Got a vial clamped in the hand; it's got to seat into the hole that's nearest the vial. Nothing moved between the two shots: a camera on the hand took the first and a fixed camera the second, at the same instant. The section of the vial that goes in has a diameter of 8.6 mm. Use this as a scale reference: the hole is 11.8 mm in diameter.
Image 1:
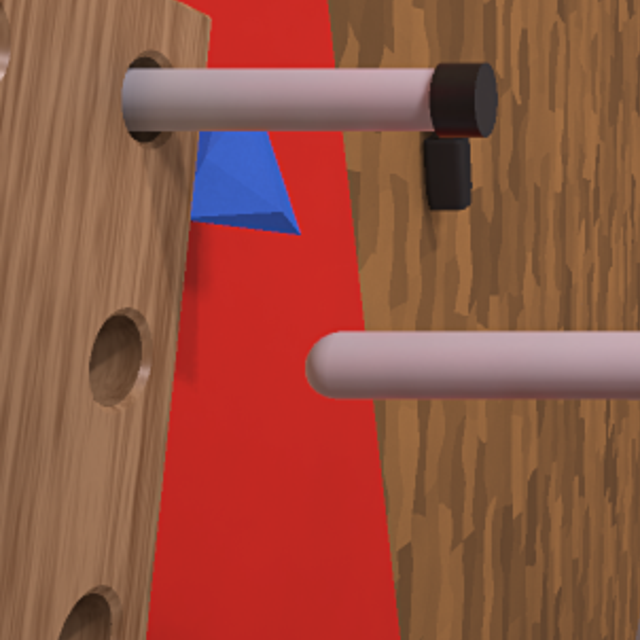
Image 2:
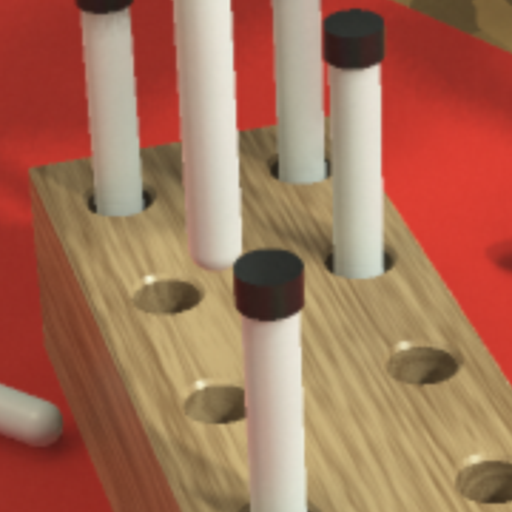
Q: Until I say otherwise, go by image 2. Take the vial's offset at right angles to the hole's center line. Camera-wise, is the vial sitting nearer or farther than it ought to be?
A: farther
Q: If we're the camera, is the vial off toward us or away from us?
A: away from us
